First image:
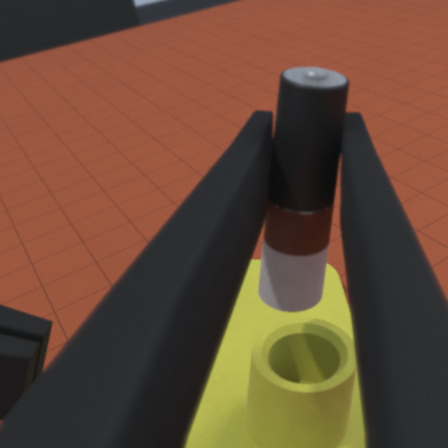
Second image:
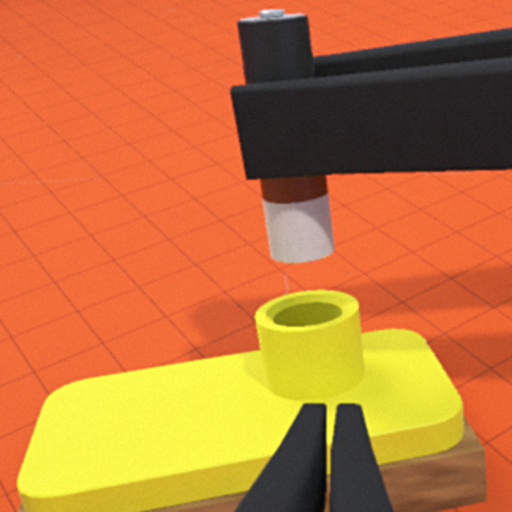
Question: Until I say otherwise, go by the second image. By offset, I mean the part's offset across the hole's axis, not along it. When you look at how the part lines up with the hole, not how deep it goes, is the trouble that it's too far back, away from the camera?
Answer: No

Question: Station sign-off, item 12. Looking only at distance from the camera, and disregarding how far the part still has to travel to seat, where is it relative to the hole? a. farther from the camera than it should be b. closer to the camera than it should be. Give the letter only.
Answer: b

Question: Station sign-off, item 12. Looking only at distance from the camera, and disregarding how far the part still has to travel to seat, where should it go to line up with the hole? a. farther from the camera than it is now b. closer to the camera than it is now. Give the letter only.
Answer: a

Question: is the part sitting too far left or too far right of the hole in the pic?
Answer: too far right
